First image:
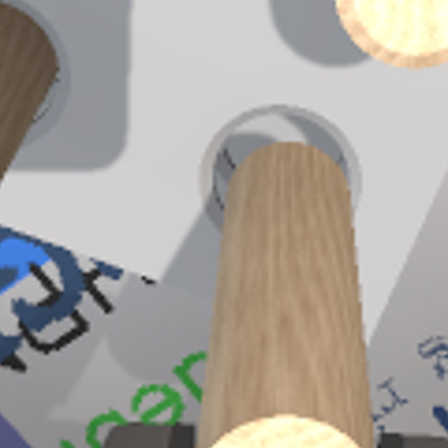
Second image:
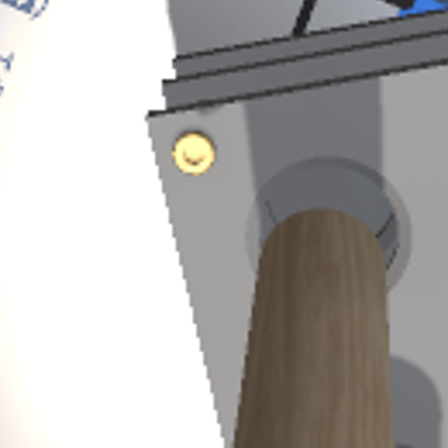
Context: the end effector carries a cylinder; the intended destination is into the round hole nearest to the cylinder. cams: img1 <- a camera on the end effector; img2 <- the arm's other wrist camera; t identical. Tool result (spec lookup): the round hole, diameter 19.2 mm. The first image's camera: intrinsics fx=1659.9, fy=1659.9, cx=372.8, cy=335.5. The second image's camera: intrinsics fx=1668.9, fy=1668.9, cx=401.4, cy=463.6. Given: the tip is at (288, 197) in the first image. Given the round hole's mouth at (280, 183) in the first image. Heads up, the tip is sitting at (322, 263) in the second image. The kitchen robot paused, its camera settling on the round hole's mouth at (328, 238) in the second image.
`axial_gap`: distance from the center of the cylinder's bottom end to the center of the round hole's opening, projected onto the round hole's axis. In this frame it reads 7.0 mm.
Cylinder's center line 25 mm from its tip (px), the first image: (288, 262)
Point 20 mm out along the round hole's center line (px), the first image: (276, 237)
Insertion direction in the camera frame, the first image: [-0.02, -0.43, 0.90]
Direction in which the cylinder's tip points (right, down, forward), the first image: [-0.04, -0.40, 0.92]
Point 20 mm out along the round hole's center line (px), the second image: (326, 287)
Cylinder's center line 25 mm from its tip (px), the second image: (319, 339)
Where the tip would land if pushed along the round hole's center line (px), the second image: (323, 247)
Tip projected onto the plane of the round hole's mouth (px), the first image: (289, 179)
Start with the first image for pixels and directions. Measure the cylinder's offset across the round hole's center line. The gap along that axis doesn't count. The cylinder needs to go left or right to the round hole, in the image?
Left
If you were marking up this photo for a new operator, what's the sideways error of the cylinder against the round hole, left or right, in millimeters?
Right, 1.2 mm
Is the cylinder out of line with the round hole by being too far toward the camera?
Yes
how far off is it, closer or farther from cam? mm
closer, 0.7 mm
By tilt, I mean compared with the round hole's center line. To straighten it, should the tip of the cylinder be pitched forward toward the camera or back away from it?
The tip should be pitched forward toward the camera.
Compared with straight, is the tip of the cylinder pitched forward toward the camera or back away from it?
The tip is pitched back away from the camera.
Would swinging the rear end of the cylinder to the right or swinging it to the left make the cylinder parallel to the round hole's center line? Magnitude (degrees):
1 degree left
